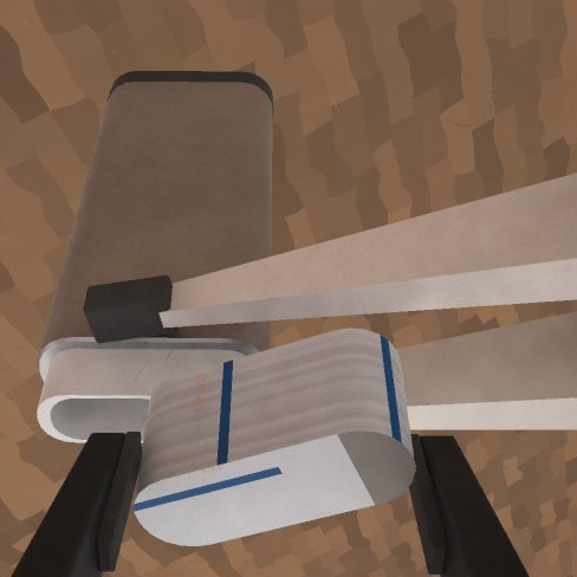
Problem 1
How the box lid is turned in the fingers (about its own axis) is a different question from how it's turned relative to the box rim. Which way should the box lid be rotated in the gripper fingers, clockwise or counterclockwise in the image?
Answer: Clockwise
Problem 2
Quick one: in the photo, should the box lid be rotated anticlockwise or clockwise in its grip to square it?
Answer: It should be rotated clockwise in its grip.
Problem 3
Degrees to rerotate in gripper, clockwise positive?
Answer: +22.4°
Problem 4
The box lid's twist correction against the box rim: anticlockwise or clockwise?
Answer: The twist correction is clockwise.
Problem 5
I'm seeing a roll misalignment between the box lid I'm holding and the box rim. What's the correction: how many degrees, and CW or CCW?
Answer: 22.4° CW
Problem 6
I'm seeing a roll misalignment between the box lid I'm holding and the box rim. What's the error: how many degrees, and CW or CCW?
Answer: 22.4° CCW
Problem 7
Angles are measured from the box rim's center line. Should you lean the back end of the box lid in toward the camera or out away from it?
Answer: away
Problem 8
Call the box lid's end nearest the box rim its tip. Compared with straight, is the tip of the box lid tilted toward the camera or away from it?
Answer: The tip is tilted 1.7° away from the camera.
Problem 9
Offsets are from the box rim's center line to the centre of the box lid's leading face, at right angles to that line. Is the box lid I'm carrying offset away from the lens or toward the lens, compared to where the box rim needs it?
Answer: It's offset toward the lens.
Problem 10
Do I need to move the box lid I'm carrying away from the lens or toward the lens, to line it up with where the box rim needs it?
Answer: I need to move it away from the lens.
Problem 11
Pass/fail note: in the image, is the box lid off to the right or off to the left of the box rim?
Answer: Off to the right
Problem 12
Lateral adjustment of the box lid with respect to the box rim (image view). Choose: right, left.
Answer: Left
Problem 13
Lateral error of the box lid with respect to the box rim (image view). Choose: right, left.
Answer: Right
